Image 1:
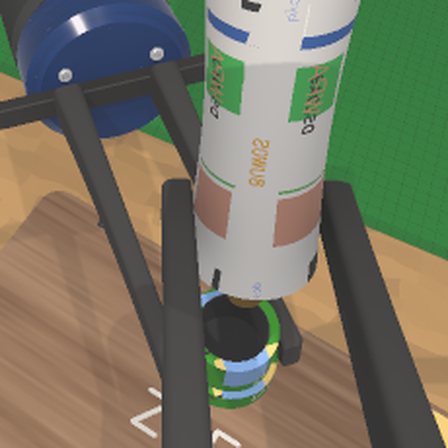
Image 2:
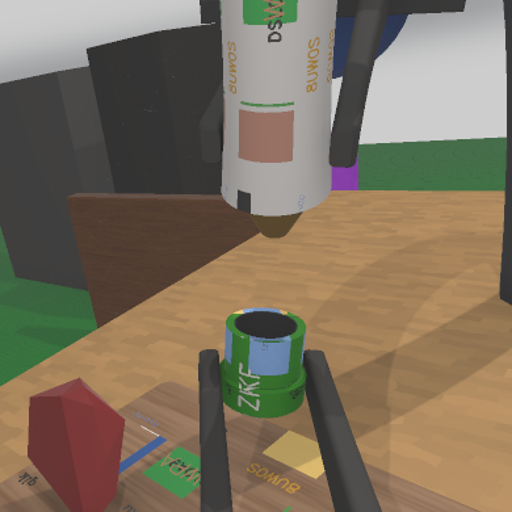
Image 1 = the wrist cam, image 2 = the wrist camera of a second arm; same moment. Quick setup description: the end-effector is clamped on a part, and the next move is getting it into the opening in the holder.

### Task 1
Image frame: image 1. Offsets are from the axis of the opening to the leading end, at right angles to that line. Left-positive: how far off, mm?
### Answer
-0.9 mm

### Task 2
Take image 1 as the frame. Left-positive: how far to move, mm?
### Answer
0.9 mm

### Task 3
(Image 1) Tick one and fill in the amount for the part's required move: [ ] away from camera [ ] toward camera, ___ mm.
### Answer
Away from camera, 3.6 mm

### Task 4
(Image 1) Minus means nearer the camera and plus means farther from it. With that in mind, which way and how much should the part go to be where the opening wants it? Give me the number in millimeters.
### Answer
+3.6 mm

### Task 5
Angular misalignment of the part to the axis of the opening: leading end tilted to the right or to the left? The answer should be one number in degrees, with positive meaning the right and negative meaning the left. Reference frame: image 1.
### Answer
+4

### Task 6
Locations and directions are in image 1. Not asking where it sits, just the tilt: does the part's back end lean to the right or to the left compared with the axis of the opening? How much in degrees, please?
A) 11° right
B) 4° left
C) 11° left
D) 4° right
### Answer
B

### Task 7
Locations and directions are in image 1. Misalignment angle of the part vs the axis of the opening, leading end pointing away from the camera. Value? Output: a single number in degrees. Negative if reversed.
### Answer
-18

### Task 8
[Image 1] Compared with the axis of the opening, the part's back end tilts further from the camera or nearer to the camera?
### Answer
further
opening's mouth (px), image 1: (233, 326)
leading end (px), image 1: (244, 295)
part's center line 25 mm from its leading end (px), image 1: (255, 209)
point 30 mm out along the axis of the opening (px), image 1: (245, 272)
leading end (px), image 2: (274, 230)
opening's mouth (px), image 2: (265, 324)
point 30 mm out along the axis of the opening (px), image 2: (273, 222)
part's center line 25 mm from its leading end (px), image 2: (275, 144)
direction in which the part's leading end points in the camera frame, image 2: [0.13, 0.74, 0.66]
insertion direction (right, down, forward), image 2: [0.02, 0.90, 0.43]
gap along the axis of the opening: 26.6 mm
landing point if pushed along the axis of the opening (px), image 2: (268, 318)
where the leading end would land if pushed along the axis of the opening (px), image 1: (233, 341)

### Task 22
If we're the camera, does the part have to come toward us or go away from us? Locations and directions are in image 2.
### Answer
toward us

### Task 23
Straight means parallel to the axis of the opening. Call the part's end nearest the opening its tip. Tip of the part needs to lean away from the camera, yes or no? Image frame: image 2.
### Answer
No

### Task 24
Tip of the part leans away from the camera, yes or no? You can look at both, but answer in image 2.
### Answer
Yes

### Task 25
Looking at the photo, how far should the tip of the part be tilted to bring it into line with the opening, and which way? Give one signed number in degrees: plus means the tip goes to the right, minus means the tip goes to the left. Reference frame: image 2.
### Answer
-3°

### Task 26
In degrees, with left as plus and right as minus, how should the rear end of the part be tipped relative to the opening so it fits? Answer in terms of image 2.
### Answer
-3°
